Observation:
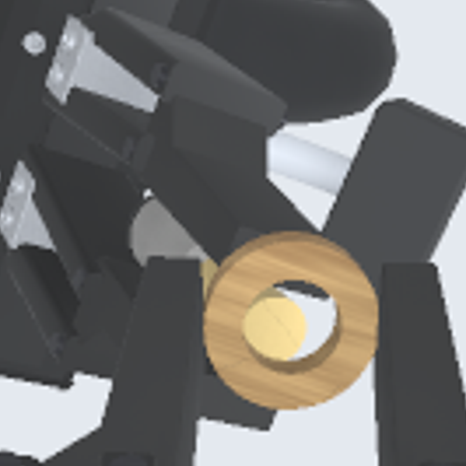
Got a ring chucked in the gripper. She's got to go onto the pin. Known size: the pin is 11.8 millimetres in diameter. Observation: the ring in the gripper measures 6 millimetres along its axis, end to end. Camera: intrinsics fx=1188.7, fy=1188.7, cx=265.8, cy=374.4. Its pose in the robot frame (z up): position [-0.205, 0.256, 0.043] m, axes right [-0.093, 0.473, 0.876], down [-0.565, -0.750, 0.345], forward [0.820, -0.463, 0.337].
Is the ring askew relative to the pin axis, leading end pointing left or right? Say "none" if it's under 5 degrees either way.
Right
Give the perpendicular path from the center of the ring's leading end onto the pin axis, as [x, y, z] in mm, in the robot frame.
[-1.1, -4.2, 1.6]
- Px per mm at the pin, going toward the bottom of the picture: 5.8
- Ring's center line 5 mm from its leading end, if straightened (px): (298, 324)
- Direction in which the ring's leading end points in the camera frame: [-0.10, -0.36, 0.93]
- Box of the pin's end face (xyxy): [239, 297, 306, 364]
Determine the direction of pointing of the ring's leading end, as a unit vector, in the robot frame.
[0.97, -0.21, 0.10]
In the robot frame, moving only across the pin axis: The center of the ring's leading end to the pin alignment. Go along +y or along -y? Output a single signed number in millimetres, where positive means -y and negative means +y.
4.2
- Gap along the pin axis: 5.7 mm
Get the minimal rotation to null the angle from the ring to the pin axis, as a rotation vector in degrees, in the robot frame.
[3, 12, -6]
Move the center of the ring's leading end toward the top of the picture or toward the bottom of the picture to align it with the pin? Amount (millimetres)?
4.6 mm down
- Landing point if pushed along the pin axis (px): (275, 304)
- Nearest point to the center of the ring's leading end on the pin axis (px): (284, 342)
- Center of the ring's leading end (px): (287, 314)
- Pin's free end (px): (273, 331)
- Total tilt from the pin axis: 13 degrees
